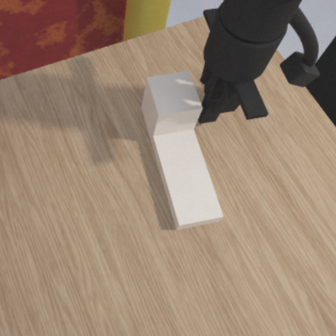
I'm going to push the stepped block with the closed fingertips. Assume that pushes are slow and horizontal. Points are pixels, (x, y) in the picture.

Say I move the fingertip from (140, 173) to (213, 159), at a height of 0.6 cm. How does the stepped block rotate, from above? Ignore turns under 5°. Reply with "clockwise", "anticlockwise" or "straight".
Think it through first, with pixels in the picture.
In the picture, it goes mostly right.
The center of mass is at (175, 133). Projected to the push's height, it's at (172, 139).
The push's line passes below the center of mass.
Pushing right, below the center of mass, turns it counterclockwise.
Answer: anticlockwise
